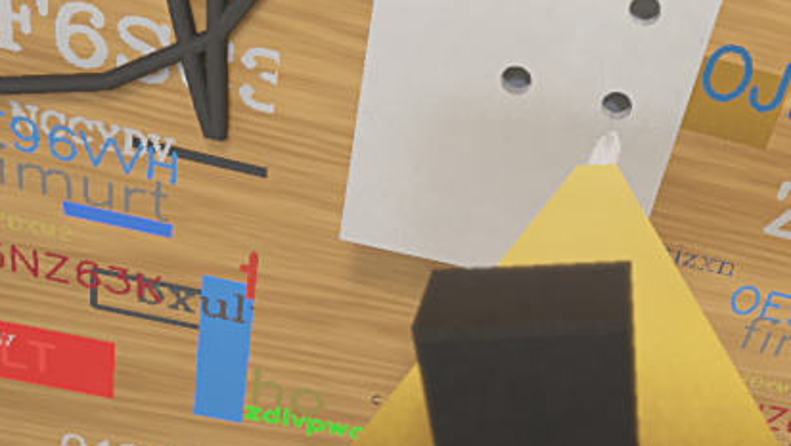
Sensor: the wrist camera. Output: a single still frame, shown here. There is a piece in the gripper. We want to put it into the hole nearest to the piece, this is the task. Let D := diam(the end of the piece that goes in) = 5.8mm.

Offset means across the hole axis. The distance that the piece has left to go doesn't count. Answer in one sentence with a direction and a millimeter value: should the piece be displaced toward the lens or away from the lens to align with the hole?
It should be displaced 6.3 mm toward the lens.

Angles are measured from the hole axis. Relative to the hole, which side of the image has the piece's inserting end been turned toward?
Right

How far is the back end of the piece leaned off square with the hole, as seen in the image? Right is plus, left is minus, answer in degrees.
-9°

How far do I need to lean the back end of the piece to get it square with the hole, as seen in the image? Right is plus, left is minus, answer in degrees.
9°
